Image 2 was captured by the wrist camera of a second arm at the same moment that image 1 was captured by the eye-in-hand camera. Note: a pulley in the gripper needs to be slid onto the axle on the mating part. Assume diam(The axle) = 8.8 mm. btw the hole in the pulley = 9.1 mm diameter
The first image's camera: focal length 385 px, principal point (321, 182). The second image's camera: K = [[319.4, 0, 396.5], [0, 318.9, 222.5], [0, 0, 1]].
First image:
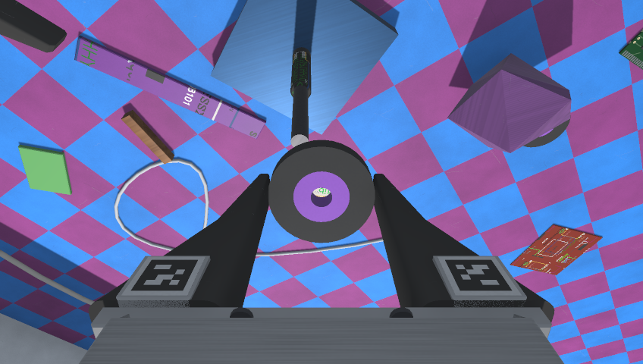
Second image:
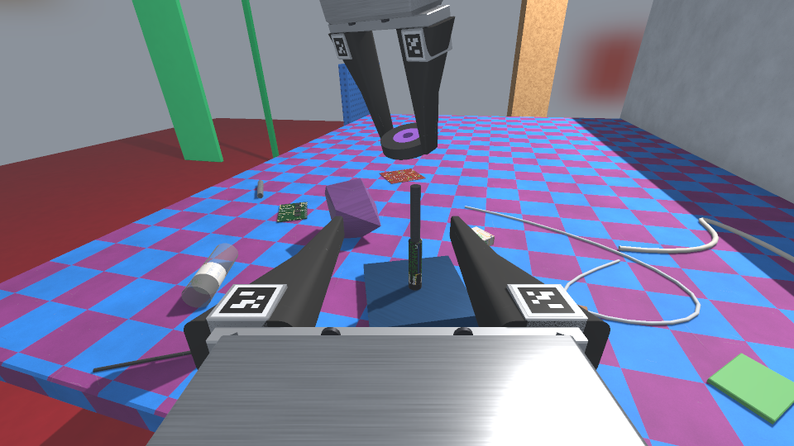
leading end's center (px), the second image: (410, 146)
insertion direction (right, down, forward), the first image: [-0.03, -0.65, 0.76]
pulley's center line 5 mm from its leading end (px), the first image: (321, 192)
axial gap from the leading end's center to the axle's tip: 31.1 mm
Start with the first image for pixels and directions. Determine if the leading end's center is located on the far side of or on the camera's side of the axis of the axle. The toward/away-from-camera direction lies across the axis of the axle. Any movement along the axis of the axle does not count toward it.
far side
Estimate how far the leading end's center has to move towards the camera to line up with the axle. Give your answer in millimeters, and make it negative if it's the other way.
3.0
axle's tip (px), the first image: (299, 141)
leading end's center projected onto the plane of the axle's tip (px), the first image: (319, 146)
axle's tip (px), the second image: (415, 186)
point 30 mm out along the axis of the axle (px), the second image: (415, 150)
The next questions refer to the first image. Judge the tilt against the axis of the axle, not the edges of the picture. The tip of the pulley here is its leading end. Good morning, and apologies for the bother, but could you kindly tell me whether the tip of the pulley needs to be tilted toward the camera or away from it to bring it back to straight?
Toward
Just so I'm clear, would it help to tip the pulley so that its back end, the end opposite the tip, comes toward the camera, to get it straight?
No
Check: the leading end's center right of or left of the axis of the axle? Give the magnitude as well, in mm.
10.0 mm right
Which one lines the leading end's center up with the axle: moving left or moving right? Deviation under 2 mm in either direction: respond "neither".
left
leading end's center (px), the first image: (321, 187)
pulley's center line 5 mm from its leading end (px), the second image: (408, 140)
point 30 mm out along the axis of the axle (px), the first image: (298, 181)
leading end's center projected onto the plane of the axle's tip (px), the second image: (410, 182)
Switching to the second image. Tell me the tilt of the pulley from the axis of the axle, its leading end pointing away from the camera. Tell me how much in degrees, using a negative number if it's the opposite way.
13
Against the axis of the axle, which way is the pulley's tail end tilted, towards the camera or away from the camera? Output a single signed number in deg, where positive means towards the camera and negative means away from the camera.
13
